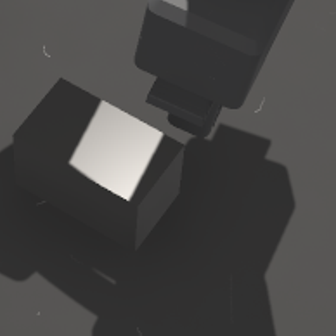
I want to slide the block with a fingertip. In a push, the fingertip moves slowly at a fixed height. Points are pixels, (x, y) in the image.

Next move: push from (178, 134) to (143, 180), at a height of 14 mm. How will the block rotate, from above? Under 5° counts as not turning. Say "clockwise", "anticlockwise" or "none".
clockwise

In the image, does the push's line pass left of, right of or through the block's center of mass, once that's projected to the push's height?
Right of it

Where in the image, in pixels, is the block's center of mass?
(97, 165)

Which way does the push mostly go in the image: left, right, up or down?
down
